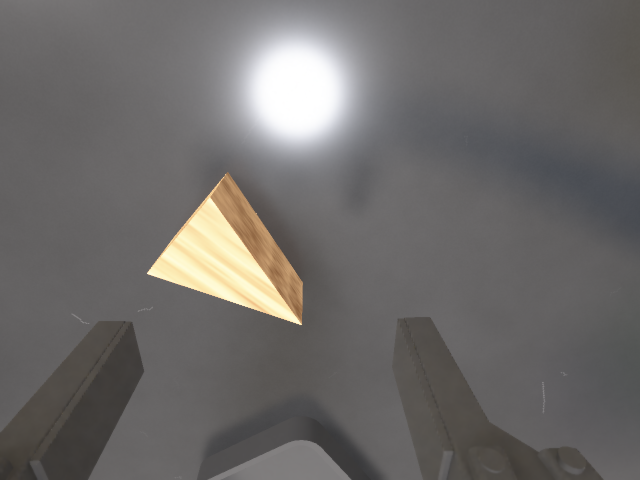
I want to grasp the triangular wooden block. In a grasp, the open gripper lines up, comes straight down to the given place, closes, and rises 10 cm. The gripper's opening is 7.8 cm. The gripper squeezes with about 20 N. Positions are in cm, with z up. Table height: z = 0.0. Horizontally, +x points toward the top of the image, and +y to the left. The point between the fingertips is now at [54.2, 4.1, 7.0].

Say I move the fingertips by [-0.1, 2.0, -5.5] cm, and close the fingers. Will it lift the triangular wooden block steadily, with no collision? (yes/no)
yes

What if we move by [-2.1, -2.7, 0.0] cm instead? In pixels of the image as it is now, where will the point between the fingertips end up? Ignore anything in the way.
[354, 392]

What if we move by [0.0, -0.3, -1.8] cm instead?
[281, 309]
